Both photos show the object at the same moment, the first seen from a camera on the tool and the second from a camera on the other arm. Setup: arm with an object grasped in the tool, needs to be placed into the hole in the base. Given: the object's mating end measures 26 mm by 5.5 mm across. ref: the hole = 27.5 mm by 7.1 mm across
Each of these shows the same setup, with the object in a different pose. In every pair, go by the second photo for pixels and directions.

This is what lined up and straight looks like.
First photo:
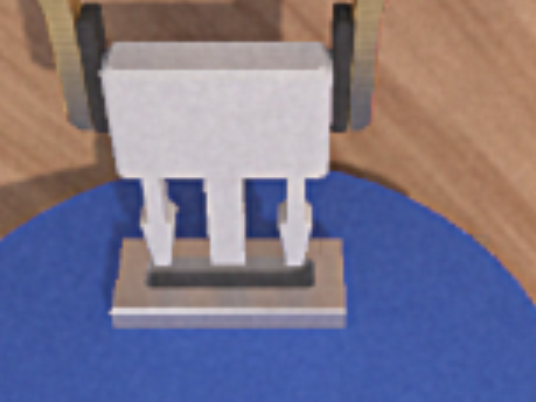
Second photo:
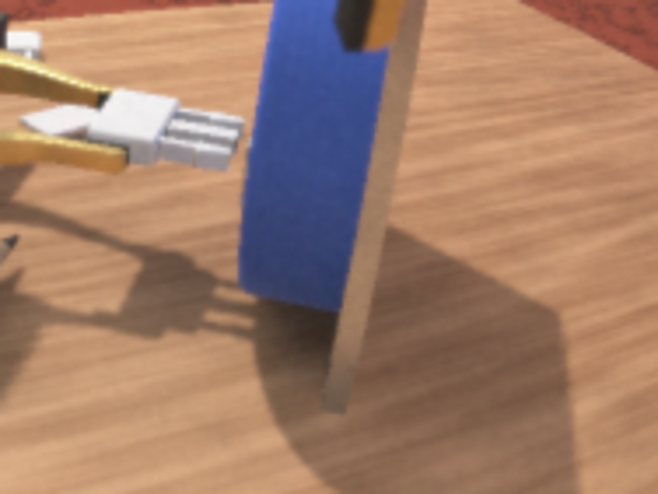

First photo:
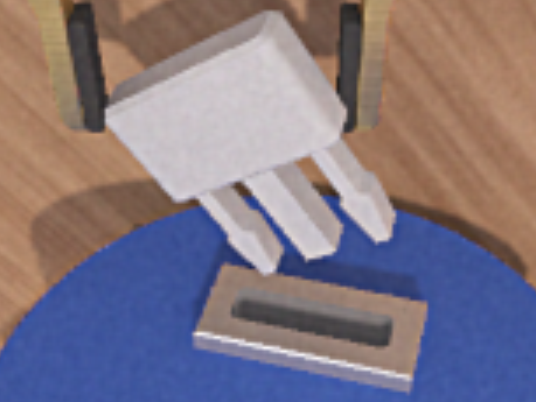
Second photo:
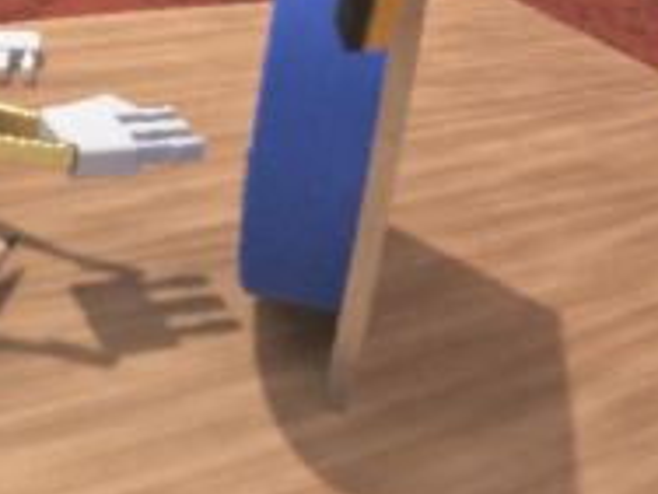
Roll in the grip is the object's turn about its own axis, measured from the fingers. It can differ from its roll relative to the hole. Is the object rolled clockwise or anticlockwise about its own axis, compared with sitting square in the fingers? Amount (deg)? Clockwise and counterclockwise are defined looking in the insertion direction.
16.6 deg clockwise
